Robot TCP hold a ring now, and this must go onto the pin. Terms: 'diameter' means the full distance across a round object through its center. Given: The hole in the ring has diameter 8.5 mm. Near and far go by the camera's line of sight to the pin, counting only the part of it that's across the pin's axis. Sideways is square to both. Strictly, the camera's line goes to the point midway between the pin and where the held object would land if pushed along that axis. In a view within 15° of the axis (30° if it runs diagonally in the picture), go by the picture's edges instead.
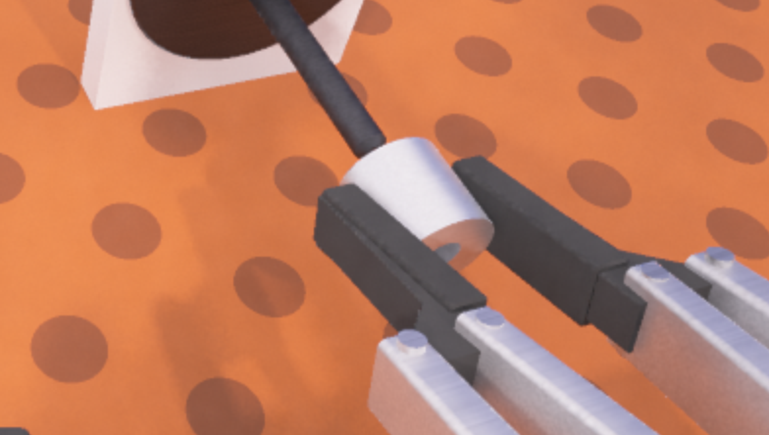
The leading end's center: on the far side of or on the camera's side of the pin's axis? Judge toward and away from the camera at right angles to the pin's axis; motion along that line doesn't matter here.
camera's side

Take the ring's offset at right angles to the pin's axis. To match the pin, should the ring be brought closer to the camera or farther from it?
Farther

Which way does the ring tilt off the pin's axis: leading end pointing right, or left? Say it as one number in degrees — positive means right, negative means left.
0

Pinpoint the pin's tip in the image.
(374, 152)

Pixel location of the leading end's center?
(384, 174)

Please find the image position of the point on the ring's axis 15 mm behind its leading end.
(423, 230)

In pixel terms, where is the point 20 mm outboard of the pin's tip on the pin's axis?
(424, 224)

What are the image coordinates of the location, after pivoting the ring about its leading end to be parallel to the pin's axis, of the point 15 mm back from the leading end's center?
(423, 230)

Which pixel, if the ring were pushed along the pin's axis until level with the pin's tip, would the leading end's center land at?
(367, 149)

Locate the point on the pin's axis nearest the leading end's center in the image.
(392, 178)
